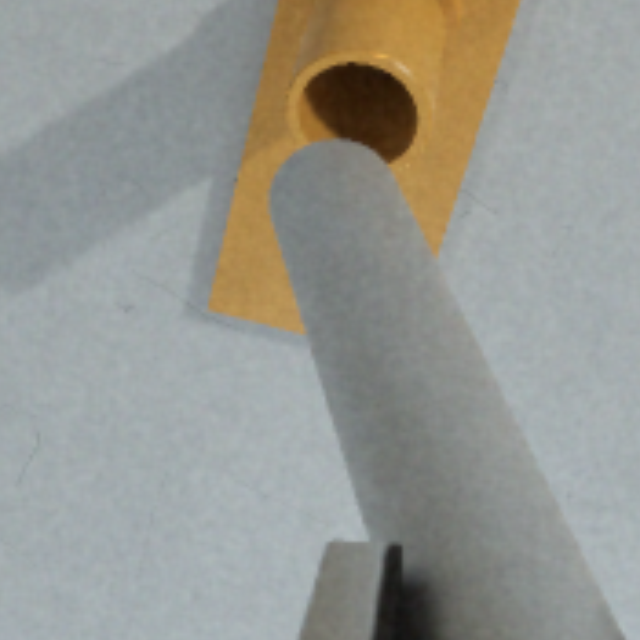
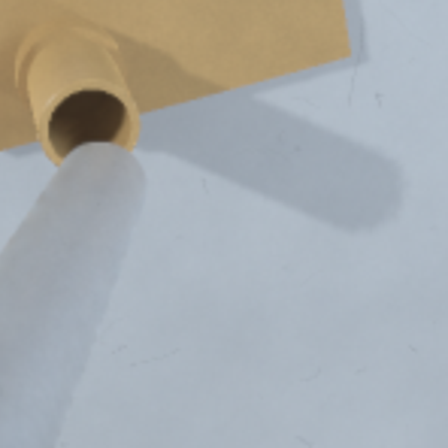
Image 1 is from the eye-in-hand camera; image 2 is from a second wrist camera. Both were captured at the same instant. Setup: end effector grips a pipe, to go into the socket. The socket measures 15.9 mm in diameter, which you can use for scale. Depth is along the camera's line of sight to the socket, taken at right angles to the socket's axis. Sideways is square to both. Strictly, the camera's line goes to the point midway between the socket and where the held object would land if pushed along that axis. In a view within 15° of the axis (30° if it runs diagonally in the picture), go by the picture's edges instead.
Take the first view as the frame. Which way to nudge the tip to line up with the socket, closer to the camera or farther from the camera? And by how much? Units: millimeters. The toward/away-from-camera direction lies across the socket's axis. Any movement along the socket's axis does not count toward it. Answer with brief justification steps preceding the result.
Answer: The first view: tip at (333, 200), socket at (357, 117)
The second view: tip at (101, 186), socket at (89, 128)
Let g be the gap along the axis, d the offset away from the first view's camera, and s the offset to the right in the first view
s ≈ -0.7 mm
In the first view it looks 10.4 mm out along the axis: 0.49 g + 0.87 d = 10.4
In the second view it looks -1.4 mm across the axis (right is positive): 1.0 d + 0.05 s = -1.4
Solving: g = 23.6 mm, d = -1.4 mm
So: 1.4 mm farther

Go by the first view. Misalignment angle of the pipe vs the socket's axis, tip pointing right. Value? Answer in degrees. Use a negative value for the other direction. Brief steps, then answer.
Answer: Tip at (333, 200)
50 mm back along its center line: (408, 387)
If it were straight, that would be at (273, 466)
The difference has a component of 112.8 px right
At about 10.5 px/mm, that's 112.8 / 10.5 = 10.7 mm
Its rear end leans asin(10.7 / 50) = 12° that way, so its tip points left
So: -12

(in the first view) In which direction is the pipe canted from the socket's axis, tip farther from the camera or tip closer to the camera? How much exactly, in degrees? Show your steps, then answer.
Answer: Tip at (333, 200)
50 mm back along its center line: (408, 387)
If it were straight, that would be at (273, 466)
The difference has a component of 89.3 px closer to the camera
At about 8.0 px/mm, that's 89.3 / 8.0 = 11.2 mm
Its rear end leans asin(11.2 / 50) = 13° that way, so its tip points farther from the camera
So: 13° farther
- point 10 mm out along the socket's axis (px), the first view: (349, 154)
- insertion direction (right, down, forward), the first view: [0.00, -0.62, 0.79]
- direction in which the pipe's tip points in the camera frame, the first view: [-0.27, -0.46, 0.84]
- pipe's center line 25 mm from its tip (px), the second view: (78, 232)
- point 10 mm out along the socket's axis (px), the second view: (97, 149)
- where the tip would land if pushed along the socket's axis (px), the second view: (83, 134)
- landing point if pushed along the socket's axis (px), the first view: (355, 106)
